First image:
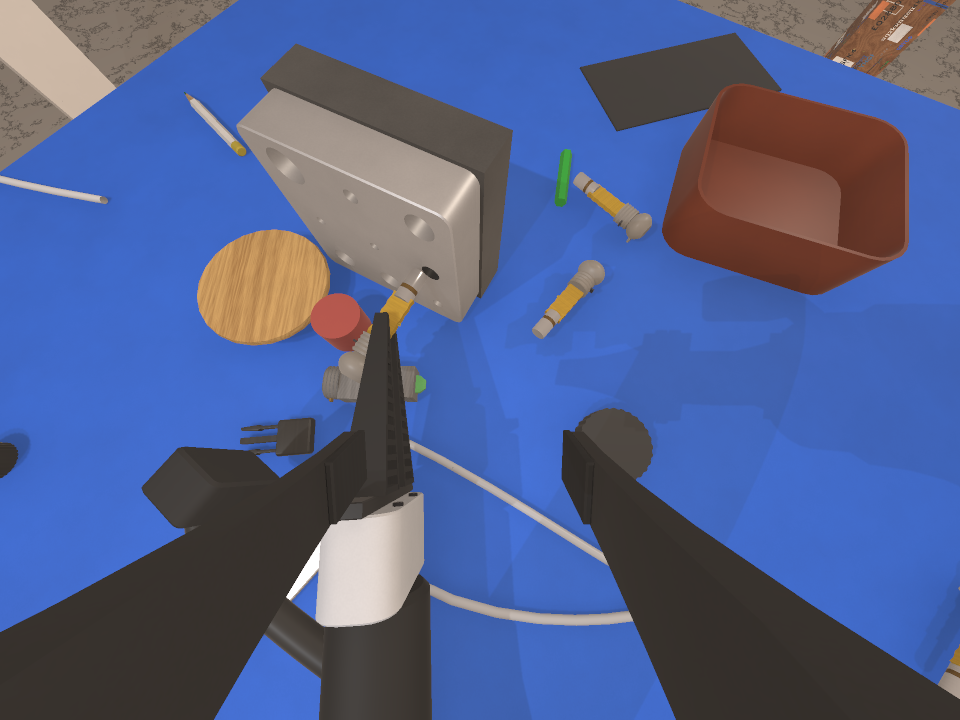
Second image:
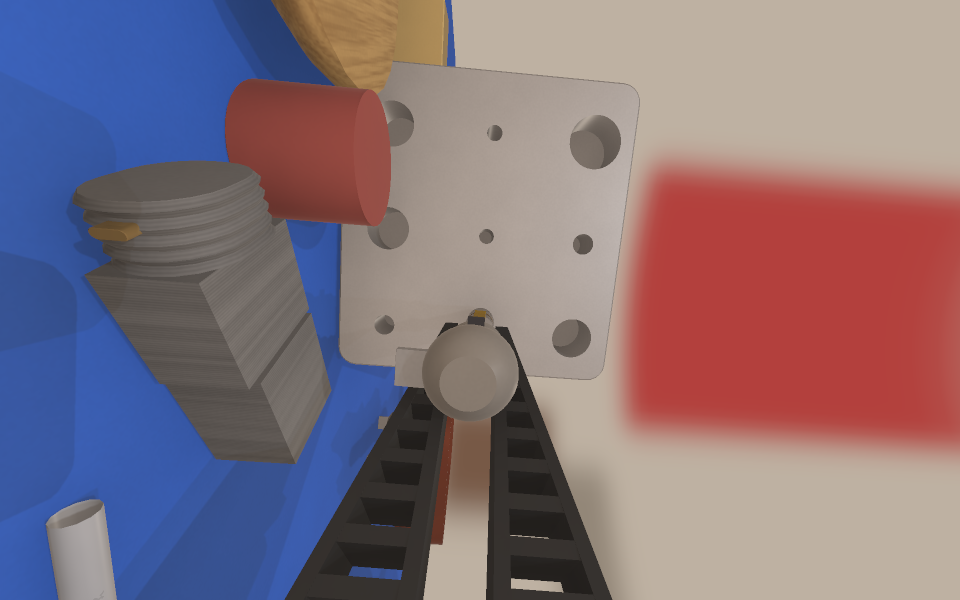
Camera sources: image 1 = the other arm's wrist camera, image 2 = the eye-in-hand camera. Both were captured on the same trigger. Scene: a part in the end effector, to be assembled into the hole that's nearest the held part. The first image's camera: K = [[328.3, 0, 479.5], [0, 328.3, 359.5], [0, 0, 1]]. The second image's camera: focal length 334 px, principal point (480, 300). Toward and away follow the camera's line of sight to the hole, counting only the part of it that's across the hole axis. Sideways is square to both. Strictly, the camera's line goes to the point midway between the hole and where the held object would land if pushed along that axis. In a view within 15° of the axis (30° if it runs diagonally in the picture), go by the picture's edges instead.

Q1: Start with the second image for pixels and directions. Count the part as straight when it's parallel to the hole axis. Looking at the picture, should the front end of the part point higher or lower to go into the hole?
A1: higher

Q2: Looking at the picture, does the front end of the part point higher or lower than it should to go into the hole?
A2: lower

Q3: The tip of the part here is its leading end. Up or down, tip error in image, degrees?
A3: Down 2°

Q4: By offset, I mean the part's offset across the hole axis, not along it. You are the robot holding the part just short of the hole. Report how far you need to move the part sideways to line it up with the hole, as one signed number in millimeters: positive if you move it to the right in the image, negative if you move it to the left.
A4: -1 mm

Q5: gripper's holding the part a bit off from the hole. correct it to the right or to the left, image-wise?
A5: to the left

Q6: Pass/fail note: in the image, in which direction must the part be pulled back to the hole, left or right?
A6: Left

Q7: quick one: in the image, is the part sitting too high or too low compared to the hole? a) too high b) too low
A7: a

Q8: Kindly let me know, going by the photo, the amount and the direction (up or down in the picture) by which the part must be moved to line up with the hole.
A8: Down, 5 mm

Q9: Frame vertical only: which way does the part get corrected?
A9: Toward the bottom

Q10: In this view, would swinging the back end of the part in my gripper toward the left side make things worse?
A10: Yes

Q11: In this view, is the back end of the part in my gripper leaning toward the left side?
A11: Yes
